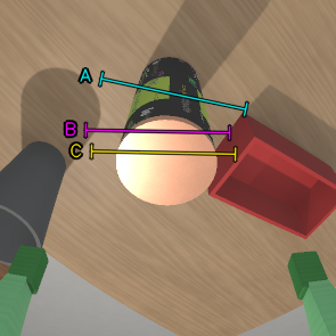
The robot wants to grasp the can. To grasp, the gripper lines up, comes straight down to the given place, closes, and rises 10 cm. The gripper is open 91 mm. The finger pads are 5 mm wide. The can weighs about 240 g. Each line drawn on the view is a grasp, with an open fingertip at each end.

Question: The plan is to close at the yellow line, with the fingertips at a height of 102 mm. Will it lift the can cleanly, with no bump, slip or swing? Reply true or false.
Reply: true
